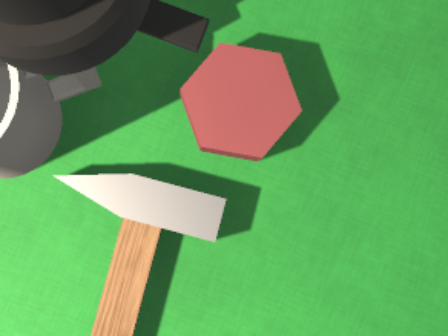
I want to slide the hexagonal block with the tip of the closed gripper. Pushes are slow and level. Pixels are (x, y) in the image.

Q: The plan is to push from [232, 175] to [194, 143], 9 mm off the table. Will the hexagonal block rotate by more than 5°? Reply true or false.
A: true
